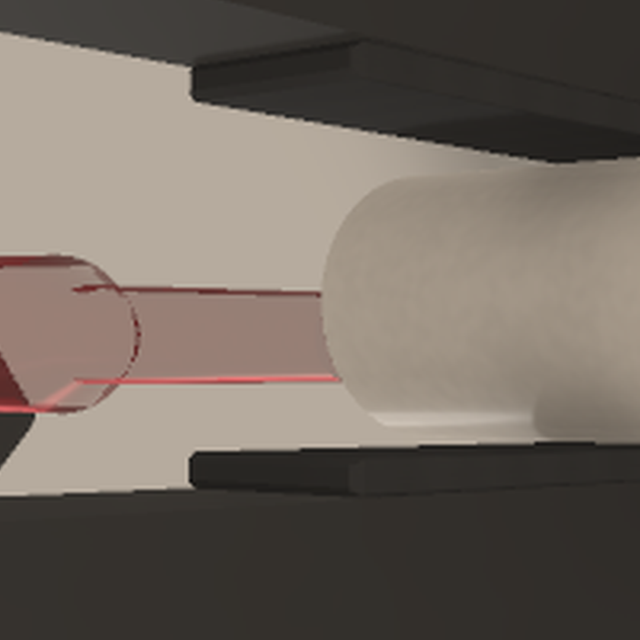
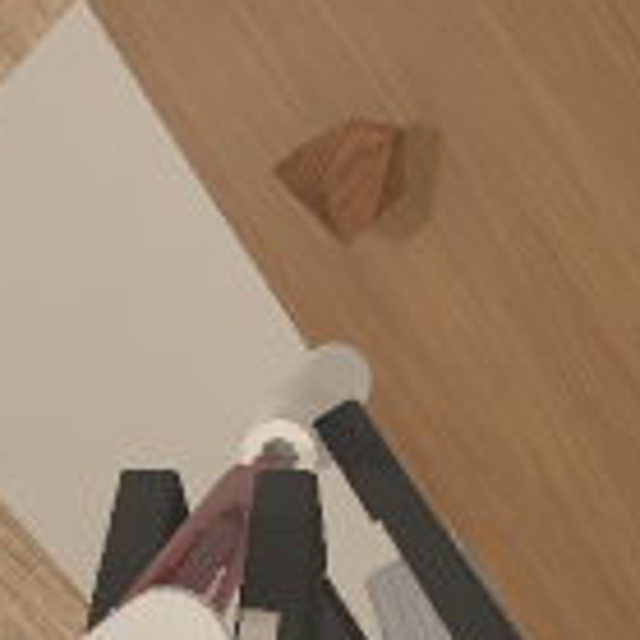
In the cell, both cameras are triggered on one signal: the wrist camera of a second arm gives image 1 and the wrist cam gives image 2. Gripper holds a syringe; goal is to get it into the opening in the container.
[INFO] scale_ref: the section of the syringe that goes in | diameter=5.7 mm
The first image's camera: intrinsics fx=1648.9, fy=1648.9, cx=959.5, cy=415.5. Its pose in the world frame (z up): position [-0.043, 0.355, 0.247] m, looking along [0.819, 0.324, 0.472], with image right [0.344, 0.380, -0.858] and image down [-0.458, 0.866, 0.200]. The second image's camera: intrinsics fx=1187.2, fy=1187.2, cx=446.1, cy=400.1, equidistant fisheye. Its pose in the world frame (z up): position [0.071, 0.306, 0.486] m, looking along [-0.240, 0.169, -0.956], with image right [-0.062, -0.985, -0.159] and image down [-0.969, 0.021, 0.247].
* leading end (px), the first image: (352, 337)
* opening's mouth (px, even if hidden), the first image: (429, 307)
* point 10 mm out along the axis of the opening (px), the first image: (293, 310)
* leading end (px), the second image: (266, 467)
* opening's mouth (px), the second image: (278, 457)
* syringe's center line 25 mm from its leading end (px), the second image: (245, 498)
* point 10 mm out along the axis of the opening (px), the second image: (270, 468)
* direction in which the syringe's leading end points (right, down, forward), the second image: [-0.03, -0.12, 0.99]
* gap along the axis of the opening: 6 mm
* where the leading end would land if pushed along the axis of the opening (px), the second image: (270, 460)
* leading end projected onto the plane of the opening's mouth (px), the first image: (432, 336)
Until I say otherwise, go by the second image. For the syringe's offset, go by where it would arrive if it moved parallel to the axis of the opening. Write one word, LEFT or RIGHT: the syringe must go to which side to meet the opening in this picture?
RIGHT
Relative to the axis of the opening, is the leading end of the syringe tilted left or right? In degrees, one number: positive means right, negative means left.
-1
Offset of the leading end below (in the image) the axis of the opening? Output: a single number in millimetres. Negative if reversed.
1
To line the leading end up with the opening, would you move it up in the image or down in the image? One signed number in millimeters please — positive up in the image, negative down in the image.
1
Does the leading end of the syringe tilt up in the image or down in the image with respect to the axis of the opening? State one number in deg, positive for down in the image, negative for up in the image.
0
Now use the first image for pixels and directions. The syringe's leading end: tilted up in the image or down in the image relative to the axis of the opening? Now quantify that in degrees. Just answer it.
1 degree down
